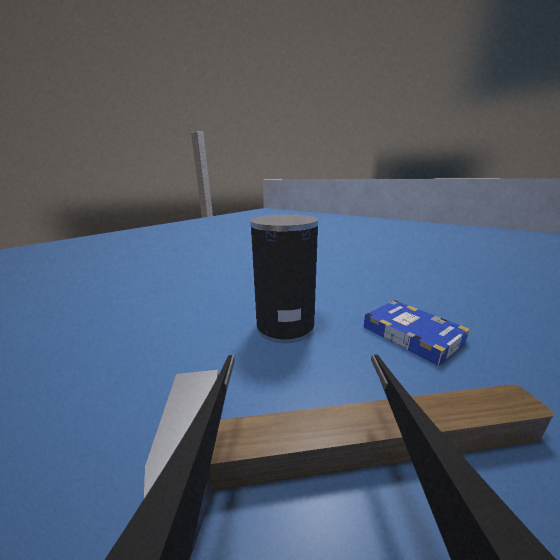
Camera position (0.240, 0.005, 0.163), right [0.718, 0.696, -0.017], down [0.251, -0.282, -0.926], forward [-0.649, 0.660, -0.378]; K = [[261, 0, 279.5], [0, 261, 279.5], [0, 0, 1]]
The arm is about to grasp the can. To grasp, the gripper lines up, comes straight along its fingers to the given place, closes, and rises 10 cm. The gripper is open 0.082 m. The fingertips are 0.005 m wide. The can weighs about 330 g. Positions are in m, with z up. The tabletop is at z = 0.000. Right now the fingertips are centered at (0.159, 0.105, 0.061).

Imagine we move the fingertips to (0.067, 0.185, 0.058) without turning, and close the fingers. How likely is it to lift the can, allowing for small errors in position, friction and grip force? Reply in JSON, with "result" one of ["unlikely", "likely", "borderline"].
{"result": "likely"}

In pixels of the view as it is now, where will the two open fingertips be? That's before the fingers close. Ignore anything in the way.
(243, 283) and (322, 283)

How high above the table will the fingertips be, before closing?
0.058 m
